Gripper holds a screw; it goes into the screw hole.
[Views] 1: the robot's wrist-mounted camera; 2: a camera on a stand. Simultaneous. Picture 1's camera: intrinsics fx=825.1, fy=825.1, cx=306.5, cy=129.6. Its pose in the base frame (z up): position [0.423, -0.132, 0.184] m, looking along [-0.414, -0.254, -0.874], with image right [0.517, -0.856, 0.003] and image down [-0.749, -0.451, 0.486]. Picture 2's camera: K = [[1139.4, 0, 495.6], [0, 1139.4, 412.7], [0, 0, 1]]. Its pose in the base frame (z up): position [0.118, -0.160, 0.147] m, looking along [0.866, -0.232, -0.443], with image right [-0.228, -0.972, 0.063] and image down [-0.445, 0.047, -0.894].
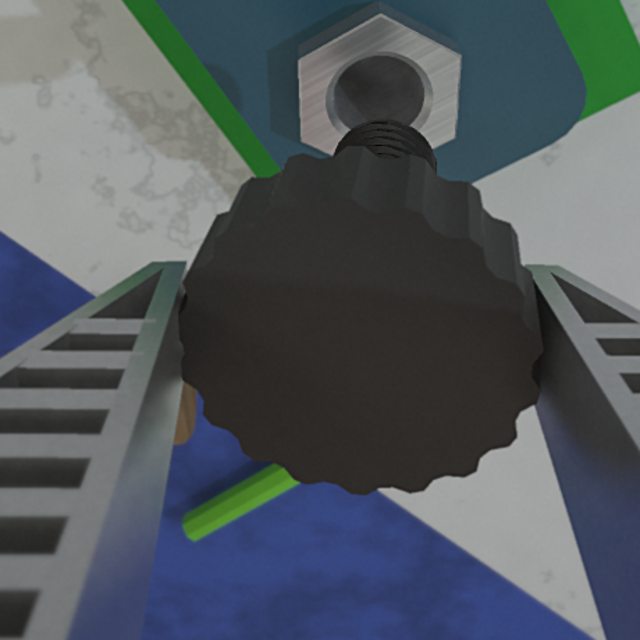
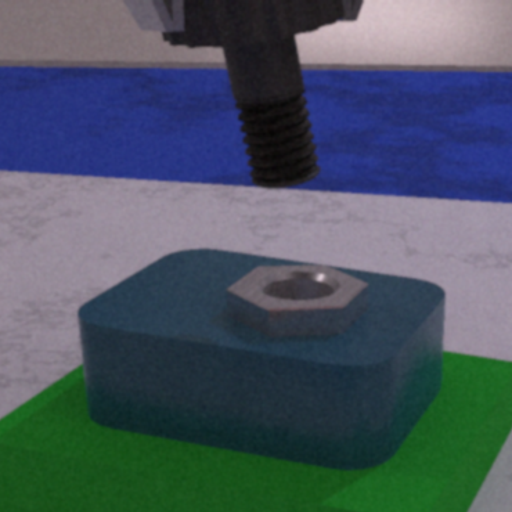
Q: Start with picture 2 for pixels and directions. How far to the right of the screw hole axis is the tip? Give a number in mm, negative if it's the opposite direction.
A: -2.3
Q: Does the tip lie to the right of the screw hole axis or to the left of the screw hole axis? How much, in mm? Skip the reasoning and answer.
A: Left, 2.3 mm
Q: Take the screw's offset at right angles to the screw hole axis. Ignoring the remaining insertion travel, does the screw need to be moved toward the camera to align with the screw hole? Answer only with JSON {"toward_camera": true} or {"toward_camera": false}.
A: {"toward_camera": true}
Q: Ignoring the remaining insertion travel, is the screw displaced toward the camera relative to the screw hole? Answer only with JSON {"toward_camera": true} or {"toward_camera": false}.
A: {"toward_camera": false}
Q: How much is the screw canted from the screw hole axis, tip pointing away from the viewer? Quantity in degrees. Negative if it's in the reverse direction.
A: 2
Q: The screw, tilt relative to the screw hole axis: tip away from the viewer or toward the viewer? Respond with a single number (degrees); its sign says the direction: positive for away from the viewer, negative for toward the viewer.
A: 2
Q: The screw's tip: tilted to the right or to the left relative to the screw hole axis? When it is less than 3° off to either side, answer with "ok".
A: Right
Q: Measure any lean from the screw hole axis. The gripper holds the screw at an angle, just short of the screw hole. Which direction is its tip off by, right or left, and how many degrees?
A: Right, 10 degrees
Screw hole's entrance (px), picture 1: (379, 100)
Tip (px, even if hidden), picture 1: (384, 164)
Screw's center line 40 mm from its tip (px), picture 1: (356, 333)
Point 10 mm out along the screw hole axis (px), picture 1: (384, 127)
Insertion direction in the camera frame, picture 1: [0.00, -0.49, 0.87]
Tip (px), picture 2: (286, 177)
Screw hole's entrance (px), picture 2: (298, 285)
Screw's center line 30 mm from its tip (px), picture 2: (258, 41)
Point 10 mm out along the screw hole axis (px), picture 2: (297, 244)
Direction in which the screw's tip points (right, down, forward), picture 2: [0.10, 0.86, 0.50]
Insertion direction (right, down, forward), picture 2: [-0.06, 0.89, 0.44]
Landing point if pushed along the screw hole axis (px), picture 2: (288, 283)
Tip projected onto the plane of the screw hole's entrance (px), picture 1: (372, 89)
